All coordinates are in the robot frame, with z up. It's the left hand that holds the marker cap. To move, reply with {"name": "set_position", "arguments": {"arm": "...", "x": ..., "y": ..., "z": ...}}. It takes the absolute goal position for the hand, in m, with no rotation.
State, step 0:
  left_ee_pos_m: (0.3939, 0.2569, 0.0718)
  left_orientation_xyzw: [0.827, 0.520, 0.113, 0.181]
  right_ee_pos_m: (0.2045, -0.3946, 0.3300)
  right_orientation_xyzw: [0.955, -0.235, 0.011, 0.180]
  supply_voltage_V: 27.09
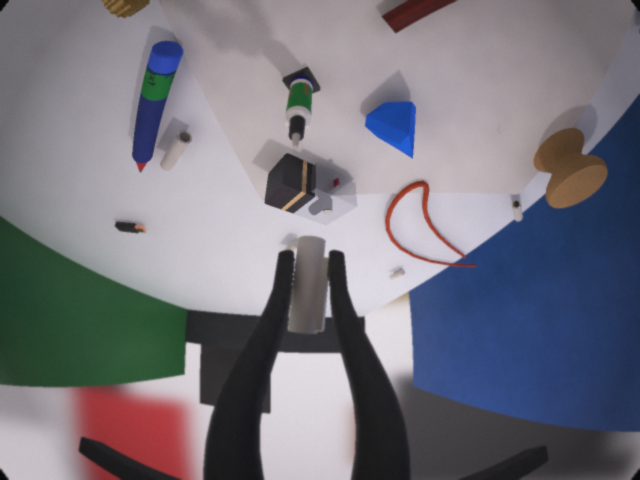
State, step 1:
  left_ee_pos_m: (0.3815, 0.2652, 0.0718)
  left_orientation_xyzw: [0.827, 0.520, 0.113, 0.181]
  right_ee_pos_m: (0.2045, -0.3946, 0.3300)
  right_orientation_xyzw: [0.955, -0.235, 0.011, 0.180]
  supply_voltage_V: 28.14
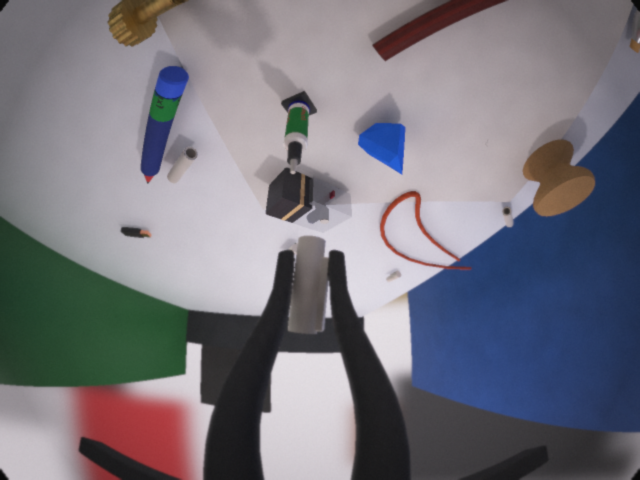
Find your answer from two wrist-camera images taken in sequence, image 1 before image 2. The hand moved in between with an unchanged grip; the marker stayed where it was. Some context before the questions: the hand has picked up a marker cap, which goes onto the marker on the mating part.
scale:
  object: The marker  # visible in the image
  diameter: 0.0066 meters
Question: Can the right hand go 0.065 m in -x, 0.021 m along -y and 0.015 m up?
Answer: {"name": "set_position", "arguments": {"arm": "right", "x": 0.1395, "y": -0.4156, "z": 0.3450}}
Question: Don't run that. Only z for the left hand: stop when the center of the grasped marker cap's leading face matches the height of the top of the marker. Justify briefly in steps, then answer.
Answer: Now at (0.3815, 0.2652, 0.0718)
Move by (0.0000, 0.0000, -0.0274)
x: 0.3815 + 0.0000 = 0.3815
y: 0.2652 + 0.0000 = 0.2652
z: 0.0718 - 0.0274 = 0.0444
=> {"name": "set_position", "arguments": {"arm": "left", "x": 0.3815, "y": 0.2652, "z": 0.0444}}
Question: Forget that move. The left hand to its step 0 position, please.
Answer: {"name": "set_position", "arguments": {"arm": "left", "x": 0.3939, "y": 0.2569, "z": 0.0718}}
